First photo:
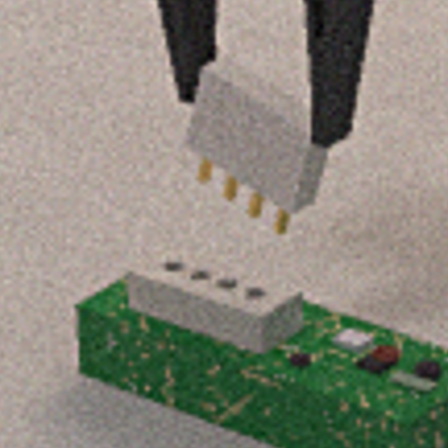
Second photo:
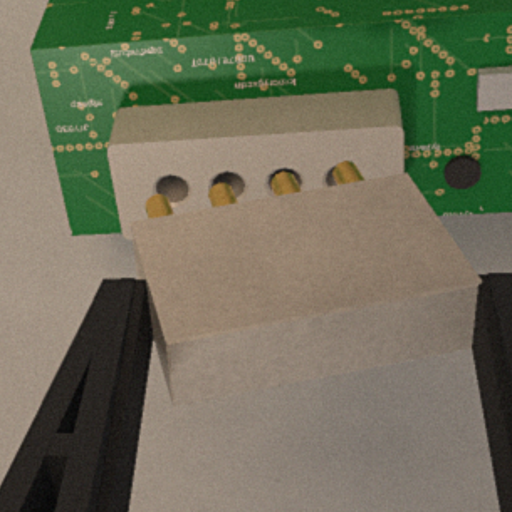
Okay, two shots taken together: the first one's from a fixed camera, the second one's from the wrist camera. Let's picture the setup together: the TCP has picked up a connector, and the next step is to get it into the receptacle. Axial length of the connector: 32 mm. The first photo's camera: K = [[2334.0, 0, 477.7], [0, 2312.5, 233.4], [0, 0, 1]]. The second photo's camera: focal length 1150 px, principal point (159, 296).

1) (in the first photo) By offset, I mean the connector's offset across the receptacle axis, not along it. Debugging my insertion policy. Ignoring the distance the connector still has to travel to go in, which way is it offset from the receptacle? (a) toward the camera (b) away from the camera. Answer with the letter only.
b
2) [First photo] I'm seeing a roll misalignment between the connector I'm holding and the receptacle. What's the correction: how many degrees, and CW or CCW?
2° CCW
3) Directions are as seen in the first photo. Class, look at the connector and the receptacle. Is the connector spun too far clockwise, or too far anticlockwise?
clockwise
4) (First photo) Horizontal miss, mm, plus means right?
7 mm
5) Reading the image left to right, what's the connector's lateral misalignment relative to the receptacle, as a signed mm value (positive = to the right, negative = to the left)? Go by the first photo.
+7 mm
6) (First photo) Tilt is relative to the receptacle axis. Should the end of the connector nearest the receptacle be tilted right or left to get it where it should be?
right
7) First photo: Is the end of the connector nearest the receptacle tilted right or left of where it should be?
left
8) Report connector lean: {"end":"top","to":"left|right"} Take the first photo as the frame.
{"end":"top","to":"right"}
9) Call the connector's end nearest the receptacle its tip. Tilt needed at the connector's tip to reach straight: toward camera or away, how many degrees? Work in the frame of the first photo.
Toward, 10°
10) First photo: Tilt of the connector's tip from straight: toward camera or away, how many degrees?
Away, 10°
